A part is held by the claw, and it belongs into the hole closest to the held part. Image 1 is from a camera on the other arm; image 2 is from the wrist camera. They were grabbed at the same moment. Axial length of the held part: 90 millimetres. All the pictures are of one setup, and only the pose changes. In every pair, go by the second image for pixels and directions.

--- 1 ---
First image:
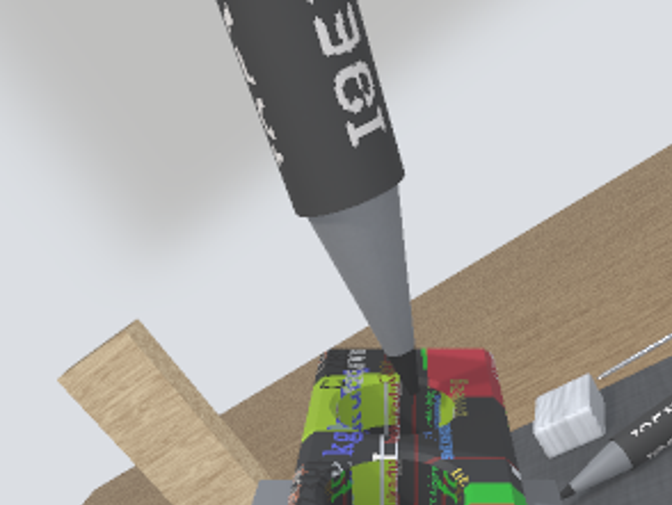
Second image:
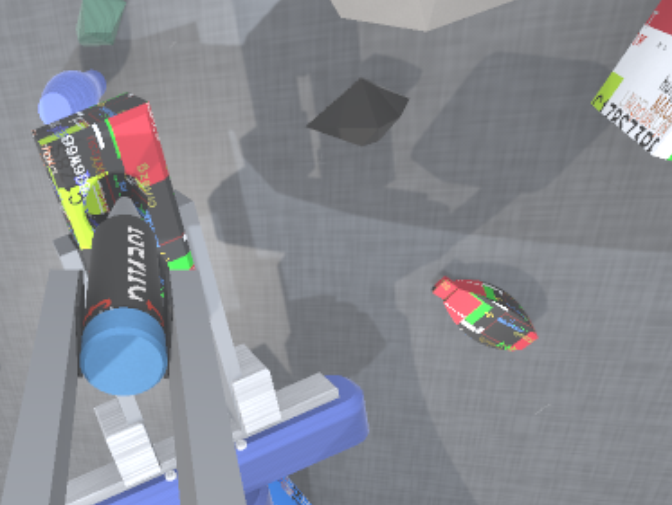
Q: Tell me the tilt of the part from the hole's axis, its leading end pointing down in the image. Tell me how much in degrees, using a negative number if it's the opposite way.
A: -7
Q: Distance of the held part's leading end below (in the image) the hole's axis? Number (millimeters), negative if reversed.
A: -4.3

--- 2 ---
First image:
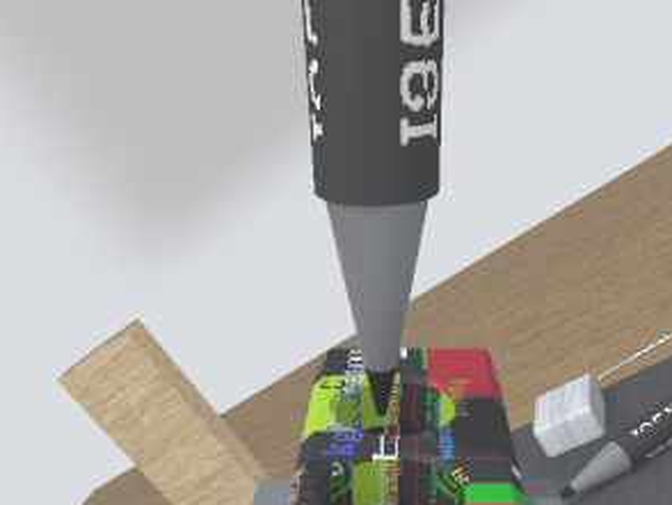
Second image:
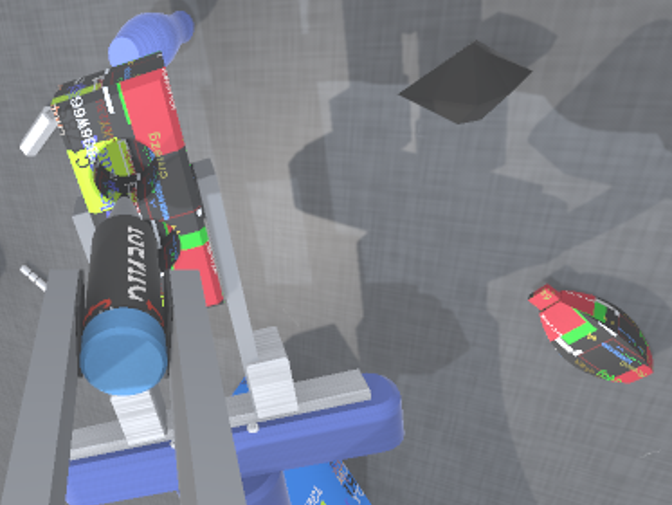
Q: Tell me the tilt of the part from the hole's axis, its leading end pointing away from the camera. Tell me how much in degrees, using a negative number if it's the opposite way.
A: 0
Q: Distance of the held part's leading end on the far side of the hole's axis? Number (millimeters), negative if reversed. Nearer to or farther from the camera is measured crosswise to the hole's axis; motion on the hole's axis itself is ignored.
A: 6.3

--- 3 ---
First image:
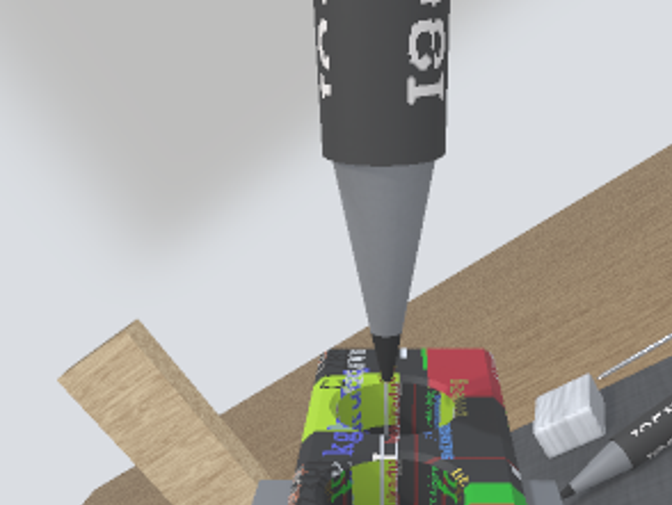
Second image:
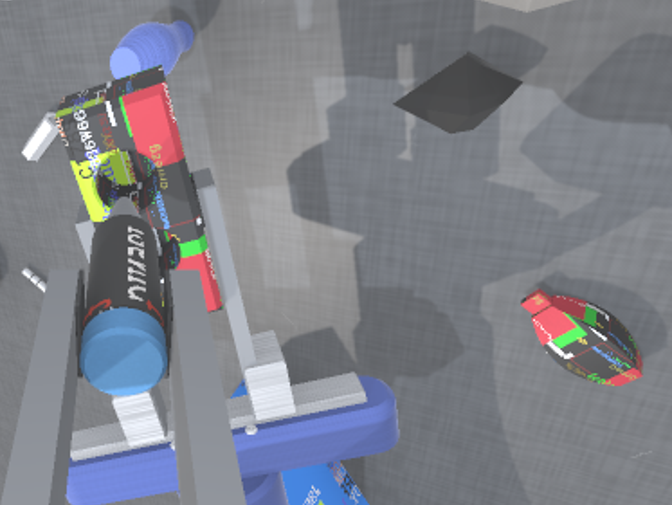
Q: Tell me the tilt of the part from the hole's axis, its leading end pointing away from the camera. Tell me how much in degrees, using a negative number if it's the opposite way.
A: 0
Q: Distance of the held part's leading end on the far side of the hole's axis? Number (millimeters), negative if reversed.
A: 1.2

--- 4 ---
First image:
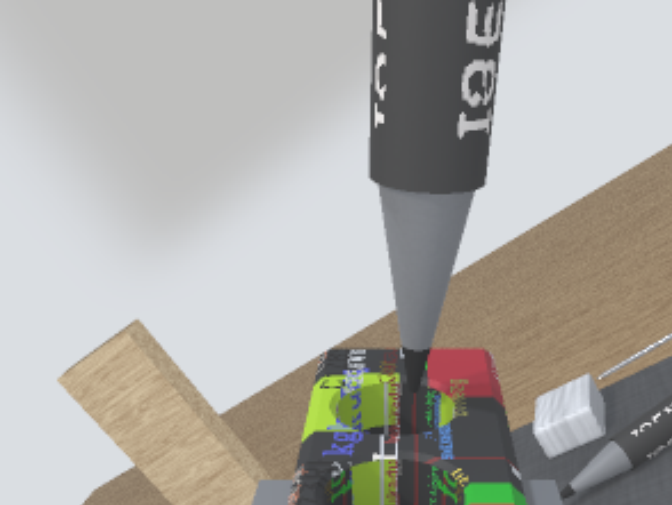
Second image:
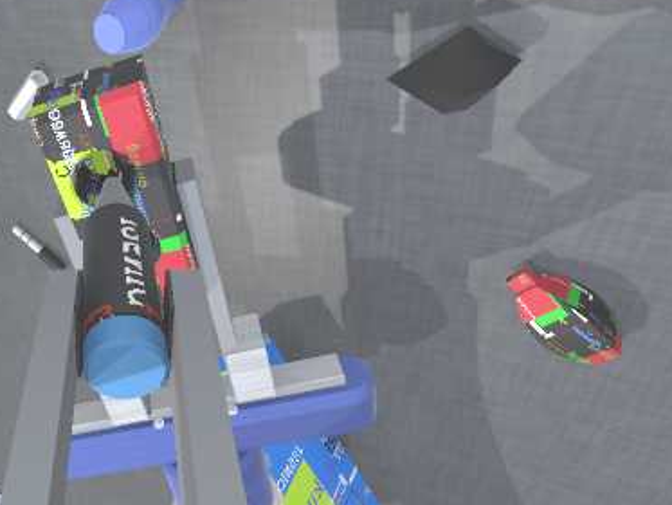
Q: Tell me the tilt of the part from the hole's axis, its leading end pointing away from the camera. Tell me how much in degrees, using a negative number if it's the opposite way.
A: 0
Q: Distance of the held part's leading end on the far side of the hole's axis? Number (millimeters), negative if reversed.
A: -4.6
